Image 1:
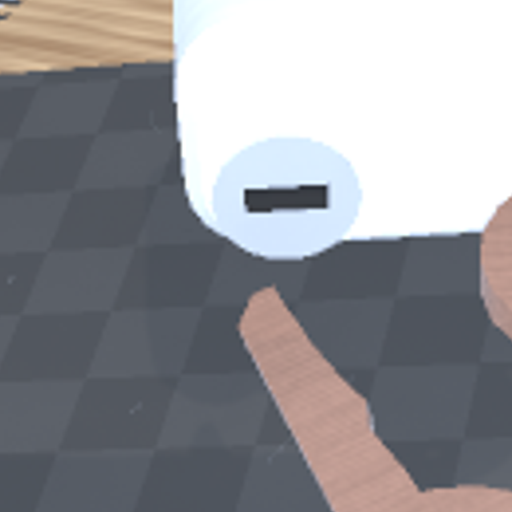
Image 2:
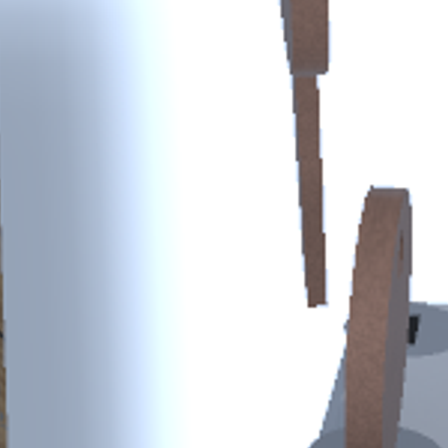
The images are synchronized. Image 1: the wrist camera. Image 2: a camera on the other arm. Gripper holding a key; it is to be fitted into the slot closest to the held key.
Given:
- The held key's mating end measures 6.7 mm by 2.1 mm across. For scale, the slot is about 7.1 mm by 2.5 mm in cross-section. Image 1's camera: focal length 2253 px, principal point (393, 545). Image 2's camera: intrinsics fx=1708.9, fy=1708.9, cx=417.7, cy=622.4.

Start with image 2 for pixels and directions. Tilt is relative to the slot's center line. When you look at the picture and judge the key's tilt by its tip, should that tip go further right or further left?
The tip should go further left.
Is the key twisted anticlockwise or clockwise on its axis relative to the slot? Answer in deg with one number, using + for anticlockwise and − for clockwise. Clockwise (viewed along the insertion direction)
13
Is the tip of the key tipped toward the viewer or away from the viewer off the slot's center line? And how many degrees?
away, 16°
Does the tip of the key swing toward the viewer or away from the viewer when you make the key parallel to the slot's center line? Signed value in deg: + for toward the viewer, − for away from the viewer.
16
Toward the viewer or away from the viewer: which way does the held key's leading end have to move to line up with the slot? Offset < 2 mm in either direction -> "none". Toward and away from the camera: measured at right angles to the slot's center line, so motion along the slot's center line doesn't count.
toward
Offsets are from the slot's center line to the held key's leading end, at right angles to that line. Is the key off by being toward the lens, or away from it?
Away from the lens, 3.5 mm.
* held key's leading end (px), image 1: (265, 298)
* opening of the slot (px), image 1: (286, 198)
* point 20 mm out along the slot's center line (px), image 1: (298, 351)
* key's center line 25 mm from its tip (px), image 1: (367, 484)
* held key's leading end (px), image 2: (316, 300)
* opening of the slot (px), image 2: (405, 329)
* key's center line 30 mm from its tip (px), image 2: (302, 43)
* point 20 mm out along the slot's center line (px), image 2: (413, 137)
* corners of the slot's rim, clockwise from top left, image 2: (396, 313), (420, 315), (414, 345), (389, 343)
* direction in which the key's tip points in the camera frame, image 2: [0.00, 0.62, 0.78]
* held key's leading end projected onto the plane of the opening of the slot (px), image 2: (316, 312)
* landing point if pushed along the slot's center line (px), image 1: (265, 289)
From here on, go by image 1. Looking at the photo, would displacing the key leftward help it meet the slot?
No
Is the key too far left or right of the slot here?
left
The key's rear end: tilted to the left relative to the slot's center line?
no
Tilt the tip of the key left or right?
Right
